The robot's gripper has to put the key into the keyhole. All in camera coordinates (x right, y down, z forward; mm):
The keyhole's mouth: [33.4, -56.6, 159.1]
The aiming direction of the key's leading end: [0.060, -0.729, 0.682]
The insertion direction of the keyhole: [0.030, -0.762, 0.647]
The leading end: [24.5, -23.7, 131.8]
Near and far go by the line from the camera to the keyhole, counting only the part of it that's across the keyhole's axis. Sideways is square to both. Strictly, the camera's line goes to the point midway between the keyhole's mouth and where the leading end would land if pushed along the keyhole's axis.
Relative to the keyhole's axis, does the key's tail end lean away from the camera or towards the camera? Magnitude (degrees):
3 deg towards

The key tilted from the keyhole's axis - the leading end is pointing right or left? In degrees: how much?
1 deg right

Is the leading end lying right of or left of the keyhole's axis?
Left
